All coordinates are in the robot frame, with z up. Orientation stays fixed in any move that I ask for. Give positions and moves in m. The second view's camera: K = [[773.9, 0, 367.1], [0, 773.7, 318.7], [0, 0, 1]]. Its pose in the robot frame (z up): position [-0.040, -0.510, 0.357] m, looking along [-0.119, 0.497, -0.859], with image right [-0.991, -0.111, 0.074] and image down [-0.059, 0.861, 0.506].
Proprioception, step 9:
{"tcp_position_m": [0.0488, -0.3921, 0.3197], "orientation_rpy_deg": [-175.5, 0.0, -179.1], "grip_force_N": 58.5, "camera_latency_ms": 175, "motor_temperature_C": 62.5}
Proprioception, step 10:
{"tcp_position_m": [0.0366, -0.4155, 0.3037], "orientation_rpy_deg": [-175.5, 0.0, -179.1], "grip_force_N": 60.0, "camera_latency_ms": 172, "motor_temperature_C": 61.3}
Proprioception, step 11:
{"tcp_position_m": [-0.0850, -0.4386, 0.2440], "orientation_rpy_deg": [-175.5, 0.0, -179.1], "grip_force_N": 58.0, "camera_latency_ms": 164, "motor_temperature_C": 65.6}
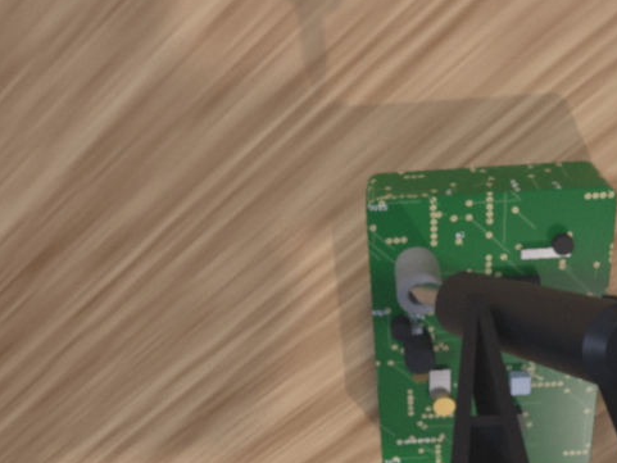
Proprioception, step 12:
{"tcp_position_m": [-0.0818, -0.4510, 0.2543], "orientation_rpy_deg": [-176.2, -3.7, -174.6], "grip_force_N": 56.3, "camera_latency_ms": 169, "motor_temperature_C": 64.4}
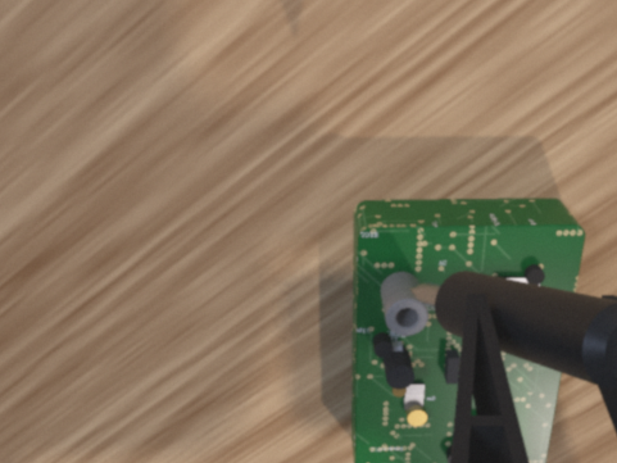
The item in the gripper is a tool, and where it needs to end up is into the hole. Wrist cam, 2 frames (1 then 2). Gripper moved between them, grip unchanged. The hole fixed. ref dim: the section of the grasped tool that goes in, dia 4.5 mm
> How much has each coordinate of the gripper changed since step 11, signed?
[0.0032, -0.0124, 0.0103]
